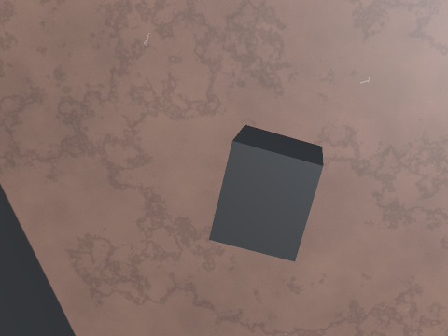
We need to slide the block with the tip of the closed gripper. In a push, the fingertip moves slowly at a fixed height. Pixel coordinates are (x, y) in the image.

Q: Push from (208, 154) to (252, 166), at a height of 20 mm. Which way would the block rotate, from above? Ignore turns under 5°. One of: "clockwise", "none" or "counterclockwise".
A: clockwise
